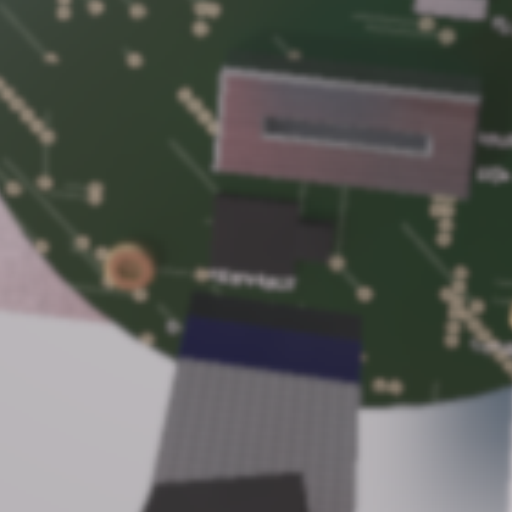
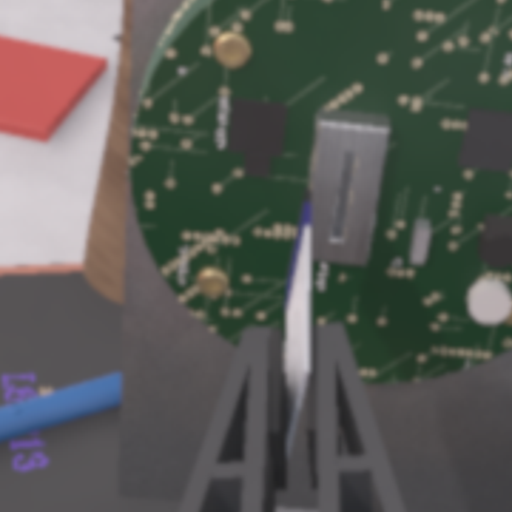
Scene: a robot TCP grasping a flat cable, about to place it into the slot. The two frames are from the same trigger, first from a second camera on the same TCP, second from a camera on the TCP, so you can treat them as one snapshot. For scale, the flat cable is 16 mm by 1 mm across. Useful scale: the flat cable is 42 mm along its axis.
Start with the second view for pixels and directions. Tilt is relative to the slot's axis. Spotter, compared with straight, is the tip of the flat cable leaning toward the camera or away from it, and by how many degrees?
Toward the camera, 2°

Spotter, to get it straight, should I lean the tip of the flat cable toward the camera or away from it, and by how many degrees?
Away from the camera, 2°

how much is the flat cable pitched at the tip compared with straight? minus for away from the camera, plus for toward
+2°

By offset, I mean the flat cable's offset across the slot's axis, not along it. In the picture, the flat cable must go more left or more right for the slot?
More right

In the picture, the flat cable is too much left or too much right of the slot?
Too much left

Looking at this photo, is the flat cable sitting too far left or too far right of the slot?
It's sitting too far left.

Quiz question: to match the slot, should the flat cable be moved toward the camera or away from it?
Away from it

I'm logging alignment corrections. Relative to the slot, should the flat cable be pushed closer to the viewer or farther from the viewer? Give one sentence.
It should be pushed farther from the viewer.

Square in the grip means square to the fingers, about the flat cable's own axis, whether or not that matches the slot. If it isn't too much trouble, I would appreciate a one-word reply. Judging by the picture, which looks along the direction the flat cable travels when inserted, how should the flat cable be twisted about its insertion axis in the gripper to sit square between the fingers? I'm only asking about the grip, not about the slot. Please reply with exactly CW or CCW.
CCW

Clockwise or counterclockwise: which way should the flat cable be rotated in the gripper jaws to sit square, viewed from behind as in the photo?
Counterclockwise

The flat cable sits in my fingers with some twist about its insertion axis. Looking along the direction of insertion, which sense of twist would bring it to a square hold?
Counterclockwise

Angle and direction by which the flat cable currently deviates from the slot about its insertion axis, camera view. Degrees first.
3° clockwise
